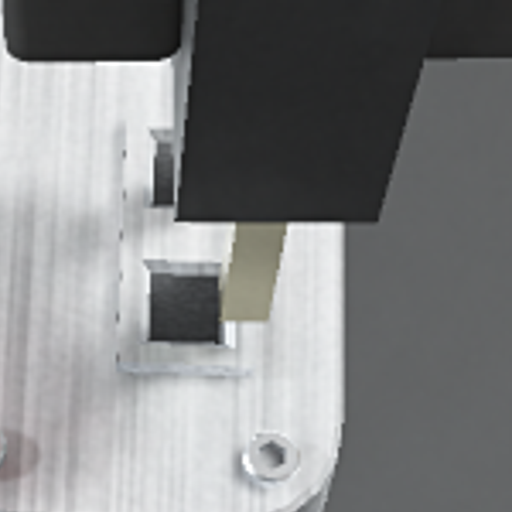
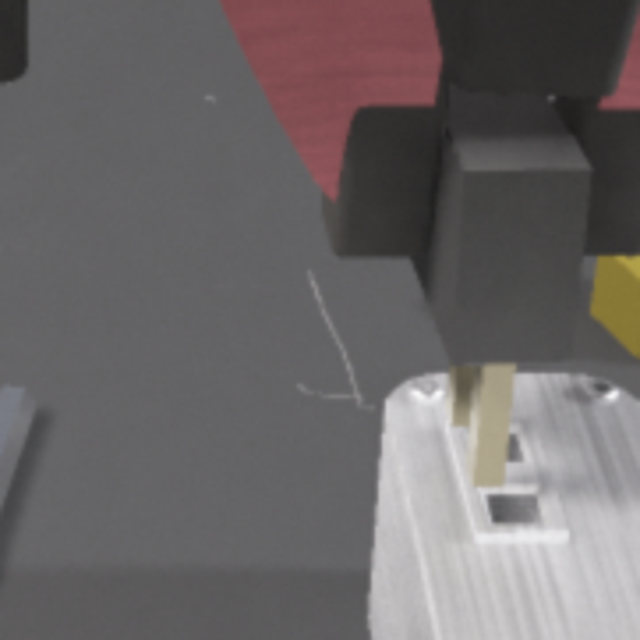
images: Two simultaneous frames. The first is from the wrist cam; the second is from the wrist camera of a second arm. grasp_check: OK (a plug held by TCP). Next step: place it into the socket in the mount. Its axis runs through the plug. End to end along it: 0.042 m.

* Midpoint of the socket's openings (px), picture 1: (190, 235)
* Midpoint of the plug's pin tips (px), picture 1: (241, 231)
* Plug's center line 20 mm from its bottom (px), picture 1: (270, 51)
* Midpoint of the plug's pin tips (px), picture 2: (474, 447)
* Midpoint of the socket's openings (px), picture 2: (506, 473)
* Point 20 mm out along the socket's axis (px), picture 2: (523, 324)
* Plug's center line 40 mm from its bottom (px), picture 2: (498, 132)
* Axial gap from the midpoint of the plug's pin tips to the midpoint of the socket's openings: 2.7 mm
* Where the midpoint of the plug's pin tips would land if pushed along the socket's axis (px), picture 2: (471, 466)
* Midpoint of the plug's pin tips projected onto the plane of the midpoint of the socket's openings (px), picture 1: (238, 252)
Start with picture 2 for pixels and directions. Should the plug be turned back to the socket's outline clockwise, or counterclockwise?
clockwise
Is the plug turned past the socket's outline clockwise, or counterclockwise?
counterclockwise
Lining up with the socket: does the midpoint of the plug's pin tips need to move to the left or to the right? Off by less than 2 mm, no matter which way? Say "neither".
Right
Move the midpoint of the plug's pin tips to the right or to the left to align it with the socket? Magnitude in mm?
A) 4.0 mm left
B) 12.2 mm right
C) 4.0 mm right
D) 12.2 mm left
C
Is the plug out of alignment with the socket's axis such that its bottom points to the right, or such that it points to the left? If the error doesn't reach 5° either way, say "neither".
neither
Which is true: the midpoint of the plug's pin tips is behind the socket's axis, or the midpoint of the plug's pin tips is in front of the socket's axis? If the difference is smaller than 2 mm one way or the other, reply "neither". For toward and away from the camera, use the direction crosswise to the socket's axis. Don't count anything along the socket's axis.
neither
